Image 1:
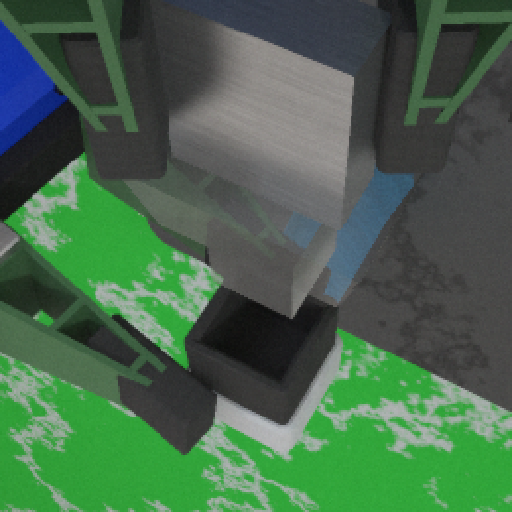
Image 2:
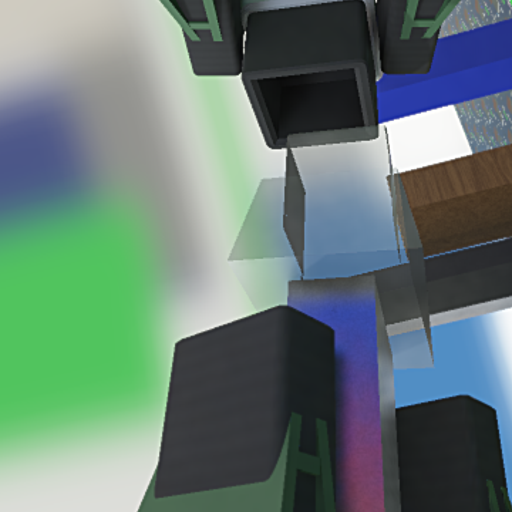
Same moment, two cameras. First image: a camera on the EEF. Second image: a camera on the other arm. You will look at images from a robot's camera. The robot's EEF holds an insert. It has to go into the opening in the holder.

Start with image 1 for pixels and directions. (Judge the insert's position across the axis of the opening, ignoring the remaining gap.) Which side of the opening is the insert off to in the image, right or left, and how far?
Right, 2.4 mm

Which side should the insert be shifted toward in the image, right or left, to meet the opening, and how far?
Left, 2.4 mm

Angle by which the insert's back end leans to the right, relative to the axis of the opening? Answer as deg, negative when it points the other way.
0

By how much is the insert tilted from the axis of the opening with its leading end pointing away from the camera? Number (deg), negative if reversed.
0

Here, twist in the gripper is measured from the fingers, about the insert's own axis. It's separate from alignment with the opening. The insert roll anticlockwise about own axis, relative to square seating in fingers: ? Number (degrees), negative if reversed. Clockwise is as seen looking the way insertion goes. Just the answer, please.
-30

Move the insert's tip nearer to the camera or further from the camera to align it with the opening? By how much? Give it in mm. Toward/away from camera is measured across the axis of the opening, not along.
4.7 mm nearer

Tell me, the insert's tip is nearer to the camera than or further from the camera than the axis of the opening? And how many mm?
4.7 mm further
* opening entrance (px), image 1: (262, 321)
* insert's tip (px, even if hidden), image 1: (274, 267)
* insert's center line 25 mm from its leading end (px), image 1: (272, 182)
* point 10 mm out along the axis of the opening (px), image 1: (260, 295)
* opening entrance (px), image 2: (313, 109)
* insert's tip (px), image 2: (343, 157)
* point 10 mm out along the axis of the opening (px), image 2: (312, 154)
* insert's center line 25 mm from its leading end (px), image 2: (345, 295)
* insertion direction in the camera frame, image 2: [0.03, -0.80, 0.60]
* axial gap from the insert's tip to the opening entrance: 11.6 mm
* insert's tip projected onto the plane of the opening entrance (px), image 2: (342, 105)
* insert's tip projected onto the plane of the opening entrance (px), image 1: (274, 299)
